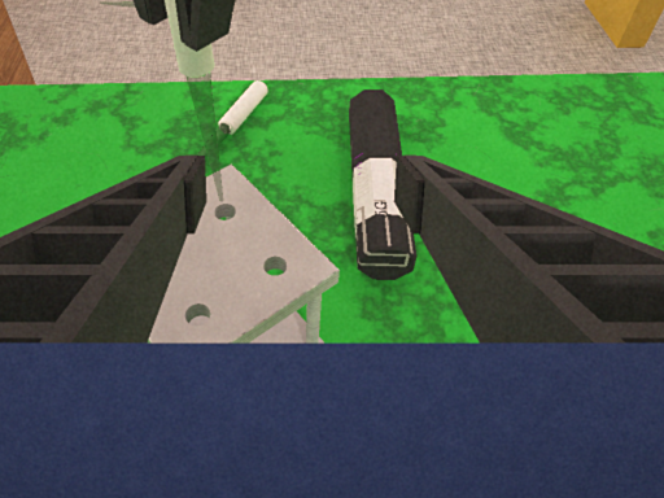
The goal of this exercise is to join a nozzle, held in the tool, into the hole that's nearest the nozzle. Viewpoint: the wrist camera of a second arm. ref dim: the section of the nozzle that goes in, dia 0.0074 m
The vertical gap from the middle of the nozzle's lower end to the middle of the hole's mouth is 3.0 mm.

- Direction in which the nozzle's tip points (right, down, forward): [0.06, 0.71, 0.70]
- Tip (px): (221, 200)

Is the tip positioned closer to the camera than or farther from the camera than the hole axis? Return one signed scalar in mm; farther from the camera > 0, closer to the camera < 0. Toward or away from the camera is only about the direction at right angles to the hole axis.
3

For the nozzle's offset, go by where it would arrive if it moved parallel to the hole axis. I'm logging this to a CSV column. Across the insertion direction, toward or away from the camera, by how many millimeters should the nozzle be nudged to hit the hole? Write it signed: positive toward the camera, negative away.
3

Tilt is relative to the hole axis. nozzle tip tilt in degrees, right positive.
2.1

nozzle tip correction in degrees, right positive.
-2.1
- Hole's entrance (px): (225, 211)
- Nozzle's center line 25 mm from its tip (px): (211, 147)

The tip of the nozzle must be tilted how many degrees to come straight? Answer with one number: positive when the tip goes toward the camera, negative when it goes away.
-2.6°

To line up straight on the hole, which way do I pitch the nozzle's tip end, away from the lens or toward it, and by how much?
Away from the lens, 2.6°
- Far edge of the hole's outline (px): (223, 203)
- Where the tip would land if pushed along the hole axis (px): (222, 205)
